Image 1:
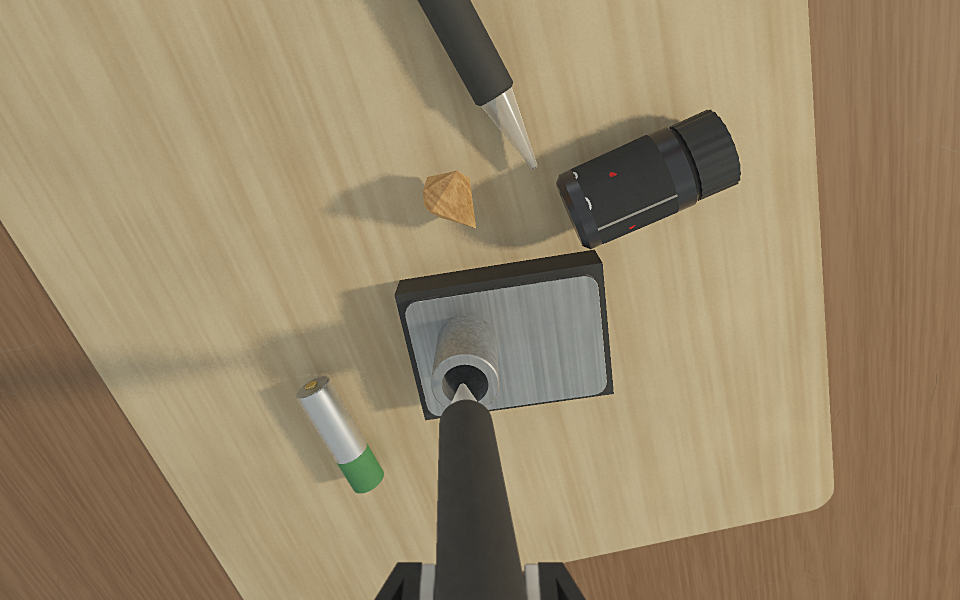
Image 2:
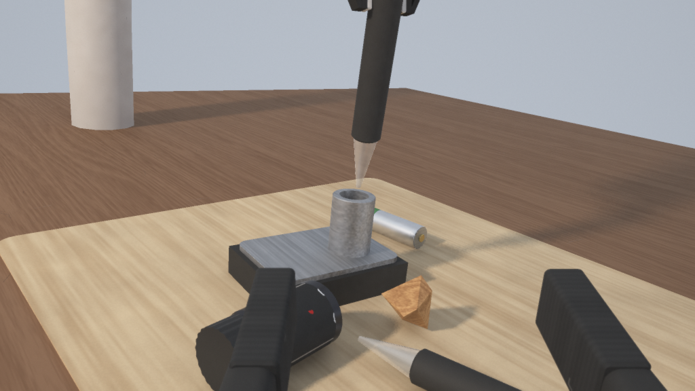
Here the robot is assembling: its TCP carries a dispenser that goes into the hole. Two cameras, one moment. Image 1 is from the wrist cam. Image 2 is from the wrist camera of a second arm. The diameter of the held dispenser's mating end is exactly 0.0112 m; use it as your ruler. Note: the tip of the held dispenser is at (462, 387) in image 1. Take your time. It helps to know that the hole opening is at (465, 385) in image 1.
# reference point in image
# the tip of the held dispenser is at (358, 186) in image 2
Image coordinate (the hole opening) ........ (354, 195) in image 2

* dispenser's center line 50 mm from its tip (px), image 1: (469, 470)
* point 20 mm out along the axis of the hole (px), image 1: (463, 423)
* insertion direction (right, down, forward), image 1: [0.00, -0.40, 0.92]
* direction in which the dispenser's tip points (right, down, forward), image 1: [-0.06, -0.21, 0.98]
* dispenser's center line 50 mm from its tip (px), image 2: (373, 87)
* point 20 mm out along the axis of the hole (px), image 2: (358, 155)
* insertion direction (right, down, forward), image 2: [-0.09, 0.95, 0.31]
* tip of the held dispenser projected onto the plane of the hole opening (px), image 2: (357, 196)
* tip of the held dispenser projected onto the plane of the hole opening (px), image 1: (463, 378)
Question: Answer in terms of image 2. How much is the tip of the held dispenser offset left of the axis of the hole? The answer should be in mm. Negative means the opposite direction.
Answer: -1.6
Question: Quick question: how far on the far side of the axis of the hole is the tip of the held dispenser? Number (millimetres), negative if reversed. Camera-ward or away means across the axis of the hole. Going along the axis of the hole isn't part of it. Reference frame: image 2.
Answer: -1.9
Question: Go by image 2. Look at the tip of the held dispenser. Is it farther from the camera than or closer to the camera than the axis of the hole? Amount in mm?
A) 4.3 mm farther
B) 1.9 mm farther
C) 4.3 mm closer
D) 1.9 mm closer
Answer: D
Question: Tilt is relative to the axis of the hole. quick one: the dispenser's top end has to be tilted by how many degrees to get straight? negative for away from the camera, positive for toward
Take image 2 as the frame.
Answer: -12°
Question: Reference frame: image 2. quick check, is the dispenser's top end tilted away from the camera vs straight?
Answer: no
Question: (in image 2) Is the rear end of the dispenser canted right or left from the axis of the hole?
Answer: right
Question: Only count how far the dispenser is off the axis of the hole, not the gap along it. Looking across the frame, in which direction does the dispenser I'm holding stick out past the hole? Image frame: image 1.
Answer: To the left.
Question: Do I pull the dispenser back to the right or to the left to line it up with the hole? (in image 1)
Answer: right
